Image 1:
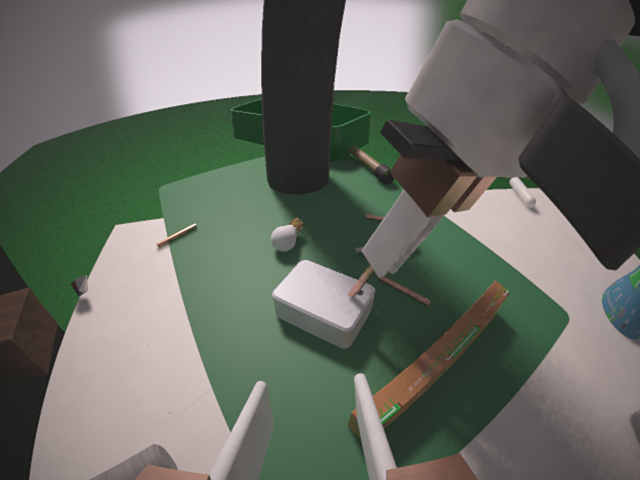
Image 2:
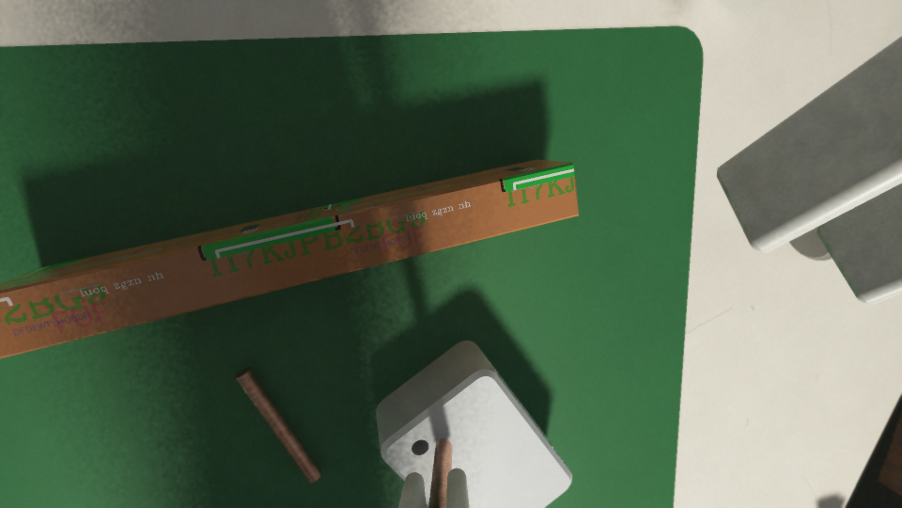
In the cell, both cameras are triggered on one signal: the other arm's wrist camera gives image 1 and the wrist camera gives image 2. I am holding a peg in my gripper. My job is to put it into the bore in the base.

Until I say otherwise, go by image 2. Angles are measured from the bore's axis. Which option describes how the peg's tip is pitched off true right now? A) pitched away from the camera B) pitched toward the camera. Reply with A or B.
A
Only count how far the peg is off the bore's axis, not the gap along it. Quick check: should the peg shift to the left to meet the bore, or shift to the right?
It should shift to the left.
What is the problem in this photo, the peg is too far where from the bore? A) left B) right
B
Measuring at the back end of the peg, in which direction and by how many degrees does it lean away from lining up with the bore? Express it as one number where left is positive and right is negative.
+9.3°
